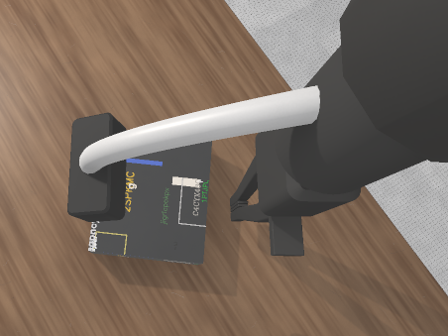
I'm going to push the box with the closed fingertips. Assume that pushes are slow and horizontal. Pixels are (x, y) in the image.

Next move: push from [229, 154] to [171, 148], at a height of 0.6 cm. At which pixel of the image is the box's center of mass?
[151, 197]

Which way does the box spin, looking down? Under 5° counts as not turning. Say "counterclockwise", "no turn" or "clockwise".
counterclockwise
